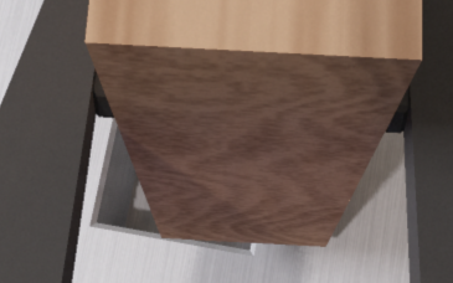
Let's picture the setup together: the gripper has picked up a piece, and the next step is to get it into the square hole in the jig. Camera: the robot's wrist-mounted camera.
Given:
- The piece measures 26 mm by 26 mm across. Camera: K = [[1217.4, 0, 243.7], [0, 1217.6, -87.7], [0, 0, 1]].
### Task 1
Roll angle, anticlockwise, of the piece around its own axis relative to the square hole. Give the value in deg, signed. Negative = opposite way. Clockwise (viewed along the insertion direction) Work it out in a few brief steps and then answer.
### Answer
Across its tip, its midline runs from (167, 156) to (327, 164)
Matched to the square hole, that would run from (169, 145) to (326, 175)
So it's rolled about 8° anticlockwise
Final answer: 8
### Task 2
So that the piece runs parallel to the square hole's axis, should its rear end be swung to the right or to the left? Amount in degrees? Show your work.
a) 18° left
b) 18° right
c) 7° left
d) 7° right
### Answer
Tip at (247, 160)
50 mm back along its center line: (251, 79)
If it were straight, that would be at (203, 100)
The difference has a component of 48.2 px to the right
At about 8.03 px/mm, that's 48.2 / 8.03 = 6.0 mm
Its rear end leans asin(6.0 / 50) = 7° that way, so its tip points to the left
Final answer: c
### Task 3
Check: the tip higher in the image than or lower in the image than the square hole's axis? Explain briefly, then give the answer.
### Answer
Tip at (247, 160), square hole at (187, 156)
Gap along the axis ≈ 11.3 mm
Pushed straight in, it lands at (255, 170)
Its miss has a component of 14.5 px toward the bottom of the picture
Scale that way ≈ 5.9 px/mm
Offset = 14.5 / 5.9 = 2.5 mm
Final answer: Lower
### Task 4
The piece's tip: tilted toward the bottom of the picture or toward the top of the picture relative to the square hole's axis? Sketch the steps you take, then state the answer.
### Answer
Tip at (247, 160)
50 mm back along its center line: (251, 79)
If it were straight, that would be at (203, 100)
The difference has a component of 20.5 px toward the top of the picture
At about 8.01 px/mm, that's 20.5 / 8.01 = 2.6 mm
Its rear end leans asin(2.6 / 50) = 3° that way, so its tip points toward the bottom of the picture
Final answer: Down
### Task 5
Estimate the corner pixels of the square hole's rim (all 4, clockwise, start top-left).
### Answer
(128, 68), (276, 92), (249, 250), (95, 222)
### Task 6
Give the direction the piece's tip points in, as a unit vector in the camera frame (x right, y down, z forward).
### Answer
[-0.01, 0.39, 0.92]
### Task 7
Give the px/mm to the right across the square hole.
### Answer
5.7
